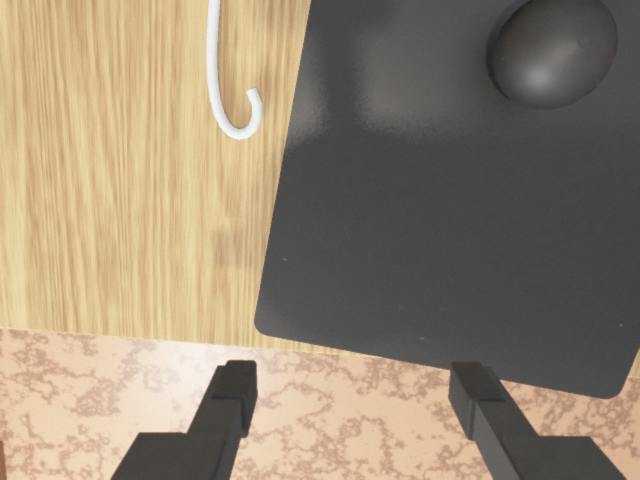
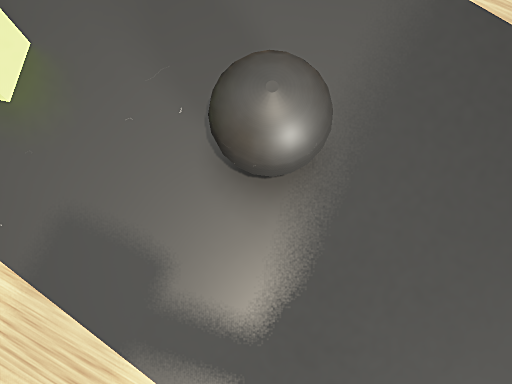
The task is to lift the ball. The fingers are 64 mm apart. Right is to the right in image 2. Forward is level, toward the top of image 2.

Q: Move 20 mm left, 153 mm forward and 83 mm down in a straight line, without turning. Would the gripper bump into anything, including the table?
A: No
